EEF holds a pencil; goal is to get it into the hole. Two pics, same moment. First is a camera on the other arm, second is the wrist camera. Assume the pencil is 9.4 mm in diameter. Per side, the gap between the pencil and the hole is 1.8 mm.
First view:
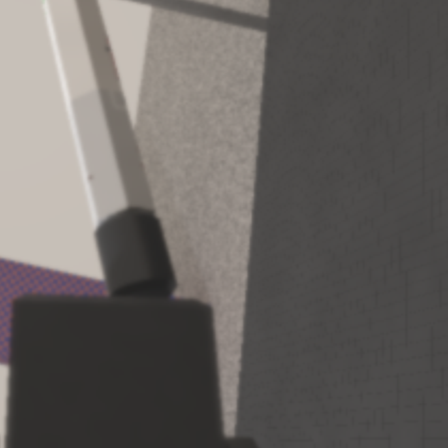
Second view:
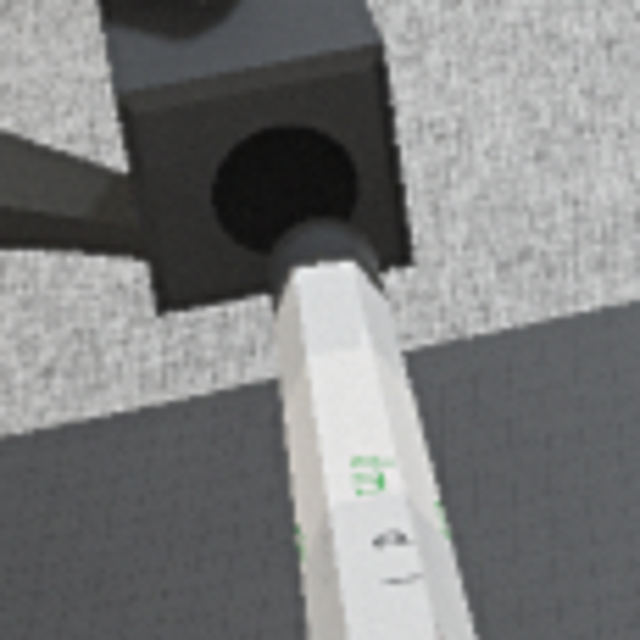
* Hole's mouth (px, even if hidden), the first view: [109, 334]
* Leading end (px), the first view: [144, 299]
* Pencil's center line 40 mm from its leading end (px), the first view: [83, 54]
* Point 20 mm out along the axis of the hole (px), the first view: [106, 196]
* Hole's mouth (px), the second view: [285, 191]
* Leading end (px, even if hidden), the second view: [322, 266]
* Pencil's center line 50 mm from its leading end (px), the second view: [369, 520]
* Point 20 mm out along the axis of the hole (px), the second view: [323, 309]
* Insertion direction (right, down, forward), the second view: [-0.10, -0.39, 0.92]
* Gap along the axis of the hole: 5.6 mm
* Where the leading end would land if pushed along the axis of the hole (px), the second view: [311, 235]
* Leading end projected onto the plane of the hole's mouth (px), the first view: [146, 340]

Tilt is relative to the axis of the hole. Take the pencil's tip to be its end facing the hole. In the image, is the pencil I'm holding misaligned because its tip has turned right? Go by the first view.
Yes

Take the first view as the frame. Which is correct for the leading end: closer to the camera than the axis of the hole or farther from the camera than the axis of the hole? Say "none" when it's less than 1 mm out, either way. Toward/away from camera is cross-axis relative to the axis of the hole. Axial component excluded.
Farther

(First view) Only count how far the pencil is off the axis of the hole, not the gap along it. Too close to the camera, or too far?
Too far.

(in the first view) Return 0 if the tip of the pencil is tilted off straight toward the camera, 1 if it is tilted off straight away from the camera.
1

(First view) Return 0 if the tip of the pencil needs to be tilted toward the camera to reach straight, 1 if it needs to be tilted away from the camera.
0

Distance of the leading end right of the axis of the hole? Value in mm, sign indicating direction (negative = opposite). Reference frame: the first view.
4.7

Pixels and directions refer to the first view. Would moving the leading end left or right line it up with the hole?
Left

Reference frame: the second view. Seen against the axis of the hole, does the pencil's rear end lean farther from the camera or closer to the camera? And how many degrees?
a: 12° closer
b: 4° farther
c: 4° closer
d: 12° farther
a

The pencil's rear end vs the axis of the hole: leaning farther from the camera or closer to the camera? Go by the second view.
Closer
